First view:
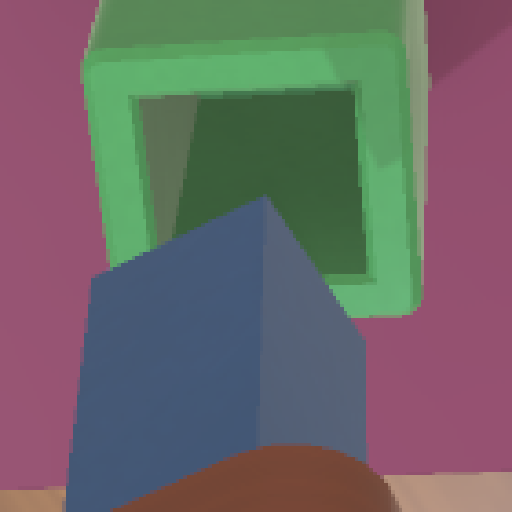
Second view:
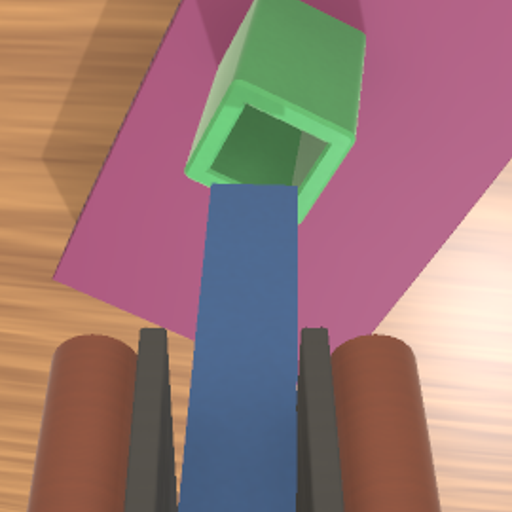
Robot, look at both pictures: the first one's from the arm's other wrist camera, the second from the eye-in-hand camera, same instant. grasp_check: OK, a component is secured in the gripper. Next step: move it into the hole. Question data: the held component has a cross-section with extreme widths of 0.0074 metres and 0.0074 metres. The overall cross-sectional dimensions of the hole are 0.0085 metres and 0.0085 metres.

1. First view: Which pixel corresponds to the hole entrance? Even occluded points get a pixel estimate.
(254, 190)
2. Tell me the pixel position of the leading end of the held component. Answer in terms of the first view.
(229, 308)
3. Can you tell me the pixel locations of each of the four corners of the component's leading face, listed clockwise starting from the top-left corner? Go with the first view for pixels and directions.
(91, 277), (265, 195), (364, 339), (195, 414)
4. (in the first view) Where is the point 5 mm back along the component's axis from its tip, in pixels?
(225, 392)
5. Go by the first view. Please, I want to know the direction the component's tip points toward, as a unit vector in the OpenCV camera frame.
[0.04, -0.66, 0.75]
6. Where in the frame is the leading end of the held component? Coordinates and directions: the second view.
(253, 218)
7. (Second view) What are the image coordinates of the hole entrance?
(267, 157)
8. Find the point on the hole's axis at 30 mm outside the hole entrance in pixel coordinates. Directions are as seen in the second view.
(214, 391)
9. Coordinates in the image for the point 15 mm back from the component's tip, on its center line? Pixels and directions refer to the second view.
(247, 339)
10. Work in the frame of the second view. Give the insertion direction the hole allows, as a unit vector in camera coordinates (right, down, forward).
[0.15, -0.68, 0.71]
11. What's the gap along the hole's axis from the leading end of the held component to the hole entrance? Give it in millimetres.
8.9 mm
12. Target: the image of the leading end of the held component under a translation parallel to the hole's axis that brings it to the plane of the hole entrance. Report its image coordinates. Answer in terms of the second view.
(267, 160)
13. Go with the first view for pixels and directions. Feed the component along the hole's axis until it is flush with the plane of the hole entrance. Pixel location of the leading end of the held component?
(246, 194)
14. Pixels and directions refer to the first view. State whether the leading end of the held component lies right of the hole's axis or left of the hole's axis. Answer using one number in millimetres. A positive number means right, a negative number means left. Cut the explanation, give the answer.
-0.3
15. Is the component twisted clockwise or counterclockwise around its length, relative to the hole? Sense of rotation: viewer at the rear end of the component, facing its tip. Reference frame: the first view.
Counterclockwise
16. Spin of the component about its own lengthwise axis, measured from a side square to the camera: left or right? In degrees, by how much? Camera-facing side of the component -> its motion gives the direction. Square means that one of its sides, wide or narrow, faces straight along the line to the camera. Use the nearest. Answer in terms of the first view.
33° left
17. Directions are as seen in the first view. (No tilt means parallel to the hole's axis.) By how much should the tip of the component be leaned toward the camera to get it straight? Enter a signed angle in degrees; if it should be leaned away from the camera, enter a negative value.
-5°
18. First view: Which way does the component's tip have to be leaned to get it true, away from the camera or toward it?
Away
